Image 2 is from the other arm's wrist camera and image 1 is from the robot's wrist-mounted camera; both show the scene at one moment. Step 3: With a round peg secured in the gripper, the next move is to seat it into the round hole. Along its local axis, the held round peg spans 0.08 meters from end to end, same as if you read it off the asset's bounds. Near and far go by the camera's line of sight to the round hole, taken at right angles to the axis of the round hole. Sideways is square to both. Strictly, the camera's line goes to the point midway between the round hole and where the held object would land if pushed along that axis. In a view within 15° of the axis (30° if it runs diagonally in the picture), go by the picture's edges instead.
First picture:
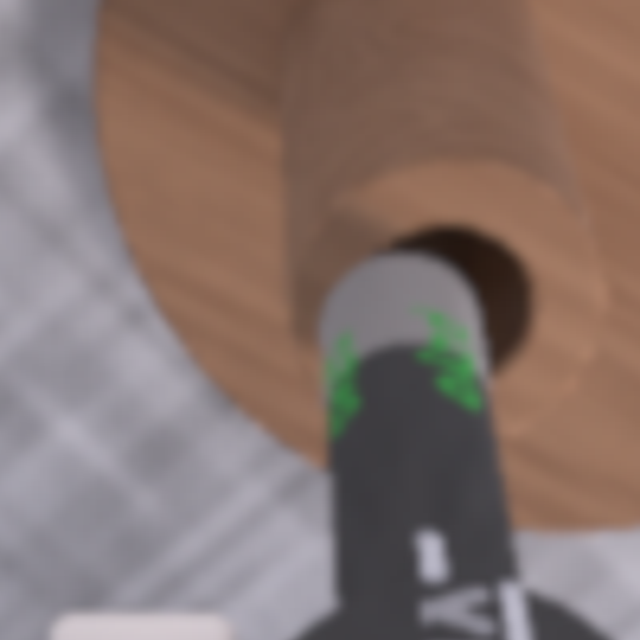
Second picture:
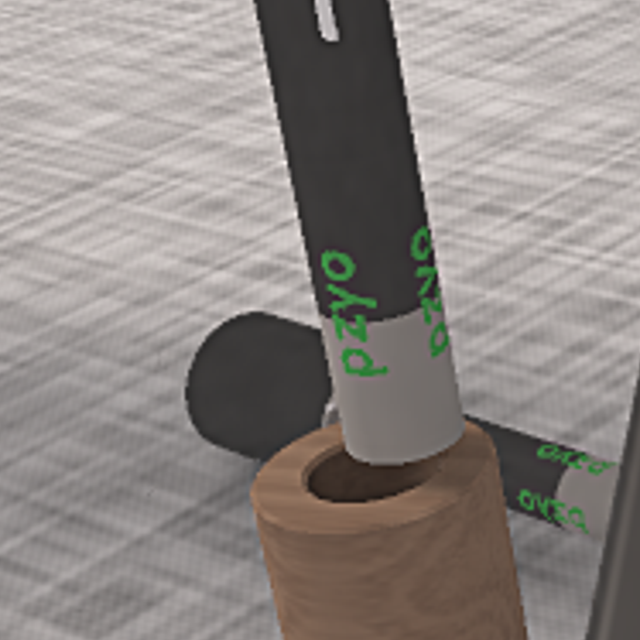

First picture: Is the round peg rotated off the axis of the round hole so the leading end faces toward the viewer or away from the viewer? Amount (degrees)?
1° away
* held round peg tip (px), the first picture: (399, 328)
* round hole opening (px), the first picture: (445, 309)
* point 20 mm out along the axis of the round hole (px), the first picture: (465, 449)
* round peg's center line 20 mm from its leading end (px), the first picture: (414, 469)
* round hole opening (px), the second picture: (373, 466)
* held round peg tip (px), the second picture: (405, 434)
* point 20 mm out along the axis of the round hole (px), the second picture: (331, 254)
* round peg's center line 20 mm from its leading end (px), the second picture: (364, 222)
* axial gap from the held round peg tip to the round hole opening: 2 mm
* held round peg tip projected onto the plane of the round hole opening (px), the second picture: (410, 458)
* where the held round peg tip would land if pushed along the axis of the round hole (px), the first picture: (397, 312)
